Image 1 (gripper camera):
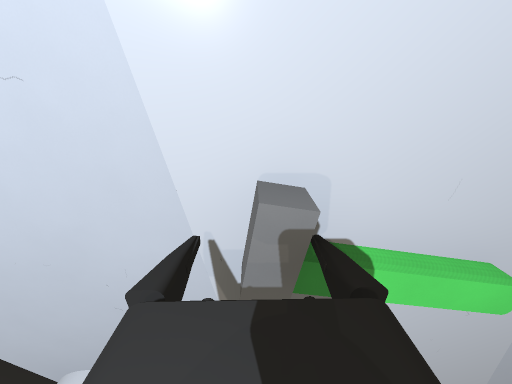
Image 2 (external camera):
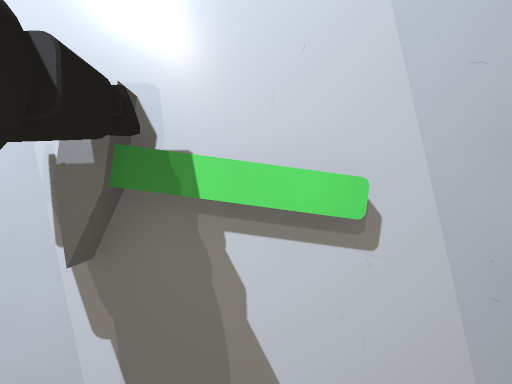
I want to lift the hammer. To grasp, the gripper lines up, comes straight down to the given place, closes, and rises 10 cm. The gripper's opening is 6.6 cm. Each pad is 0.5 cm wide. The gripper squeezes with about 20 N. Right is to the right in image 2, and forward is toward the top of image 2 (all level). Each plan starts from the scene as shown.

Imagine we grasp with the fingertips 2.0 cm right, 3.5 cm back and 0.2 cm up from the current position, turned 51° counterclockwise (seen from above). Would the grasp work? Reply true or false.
false

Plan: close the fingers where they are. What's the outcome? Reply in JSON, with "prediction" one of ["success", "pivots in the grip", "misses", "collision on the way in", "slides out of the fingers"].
{"prediction": "success"}

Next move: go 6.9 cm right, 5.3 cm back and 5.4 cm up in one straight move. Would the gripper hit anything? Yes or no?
No

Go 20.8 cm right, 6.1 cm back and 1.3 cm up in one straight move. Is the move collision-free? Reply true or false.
false

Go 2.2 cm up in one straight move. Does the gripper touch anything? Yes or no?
No
